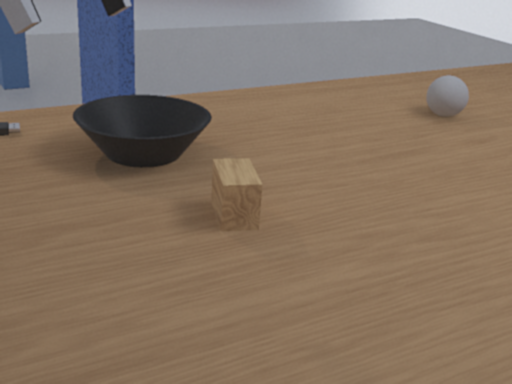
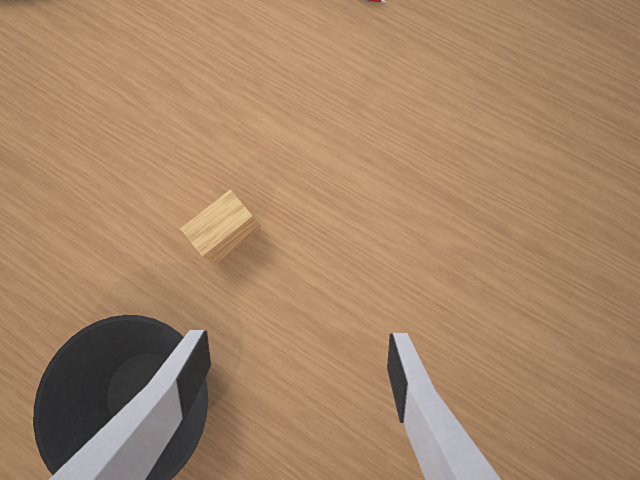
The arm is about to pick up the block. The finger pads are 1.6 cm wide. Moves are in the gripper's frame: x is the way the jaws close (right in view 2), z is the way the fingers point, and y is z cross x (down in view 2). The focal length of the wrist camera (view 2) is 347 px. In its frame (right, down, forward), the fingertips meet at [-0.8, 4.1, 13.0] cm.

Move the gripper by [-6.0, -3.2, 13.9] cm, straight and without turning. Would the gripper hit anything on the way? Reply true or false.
false

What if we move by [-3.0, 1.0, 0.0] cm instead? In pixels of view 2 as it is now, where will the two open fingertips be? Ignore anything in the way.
[135, 368] and [308, 371]
